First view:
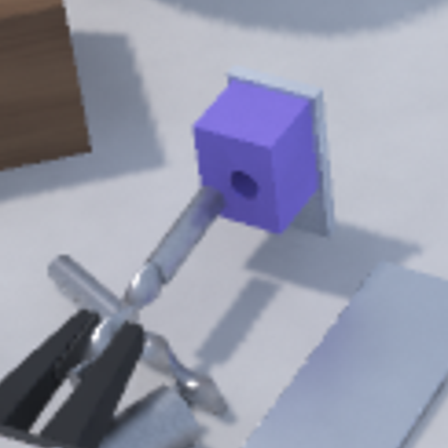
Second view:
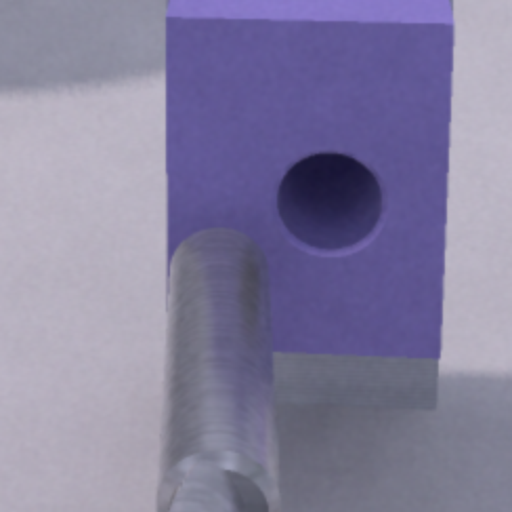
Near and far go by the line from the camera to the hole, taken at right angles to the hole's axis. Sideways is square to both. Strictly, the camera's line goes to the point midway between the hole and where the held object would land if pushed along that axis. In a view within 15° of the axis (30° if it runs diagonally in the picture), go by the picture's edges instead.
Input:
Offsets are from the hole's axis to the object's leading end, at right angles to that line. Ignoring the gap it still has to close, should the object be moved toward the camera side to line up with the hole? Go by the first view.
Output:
Yes
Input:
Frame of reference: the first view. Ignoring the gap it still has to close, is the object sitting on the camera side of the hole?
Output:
No
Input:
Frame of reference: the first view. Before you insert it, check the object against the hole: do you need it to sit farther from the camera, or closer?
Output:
Closer
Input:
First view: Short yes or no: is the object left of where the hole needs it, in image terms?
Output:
Yes
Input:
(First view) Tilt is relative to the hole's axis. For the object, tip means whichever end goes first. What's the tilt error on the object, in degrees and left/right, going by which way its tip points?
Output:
3° left
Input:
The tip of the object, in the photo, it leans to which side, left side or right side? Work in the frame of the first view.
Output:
left
